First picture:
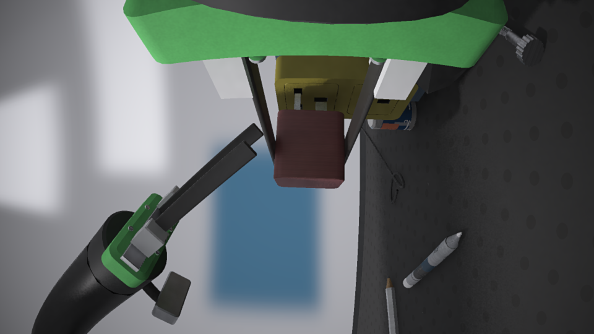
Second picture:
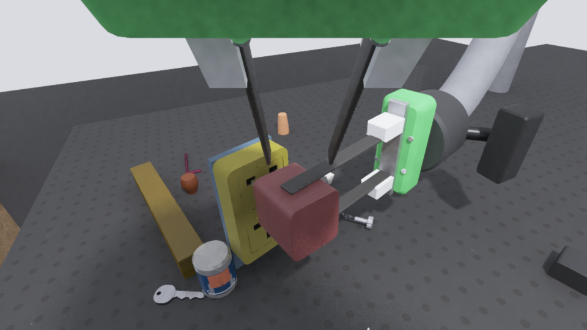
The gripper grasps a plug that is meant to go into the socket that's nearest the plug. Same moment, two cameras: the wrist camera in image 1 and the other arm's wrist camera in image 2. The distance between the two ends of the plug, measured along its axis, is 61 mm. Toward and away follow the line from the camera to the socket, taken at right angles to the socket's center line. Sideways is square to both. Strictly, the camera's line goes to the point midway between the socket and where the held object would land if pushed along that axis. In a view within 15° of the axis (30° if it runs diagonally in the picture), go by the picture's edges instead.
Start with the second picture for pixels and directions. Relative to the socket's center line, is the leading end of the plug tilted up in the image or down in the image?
up
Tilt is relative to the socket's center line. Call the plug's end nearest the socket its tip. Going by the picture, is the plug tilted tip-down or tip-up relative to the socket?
tip-up
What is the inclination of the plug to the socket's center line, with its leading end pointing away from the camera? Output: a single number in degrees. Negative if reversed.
+5
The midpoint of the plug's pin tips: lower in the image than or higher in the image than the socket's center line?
higher
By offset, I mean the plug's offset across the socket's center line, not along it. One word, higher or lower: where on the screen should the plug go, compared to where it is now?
lower
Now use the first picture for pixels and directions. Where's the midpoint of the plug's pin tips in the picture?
(311, 102)
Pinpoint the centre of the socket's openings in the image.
(311, 99)
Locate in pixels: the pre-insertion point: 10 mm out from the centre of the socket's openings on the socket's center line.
(311, 111)
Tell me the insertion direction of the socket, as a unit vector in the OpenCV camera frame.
[0.00, -0.95, 0.31]
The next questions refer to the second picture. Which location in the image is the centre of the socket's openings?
(263, 184)
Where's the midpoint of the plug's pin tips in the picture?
(268, 185)
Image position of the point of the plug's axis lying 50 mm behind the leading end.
(306, 218)
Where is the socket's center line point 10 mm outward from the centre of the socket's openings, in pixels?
(271, 190)
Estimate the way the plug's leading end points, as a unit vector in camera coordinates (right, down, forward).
[-0.59, -0.40, 0.70]
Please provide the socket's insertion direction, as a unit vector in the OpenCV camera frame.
[-0.66, -0.39, 0.64]
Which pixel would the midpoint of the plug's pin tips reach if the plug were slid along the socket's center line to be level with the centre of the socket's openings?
(265, 183)
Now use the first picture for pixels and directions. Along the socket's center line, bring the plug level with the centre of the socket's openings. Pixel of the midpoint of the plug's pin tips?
(310, 98)
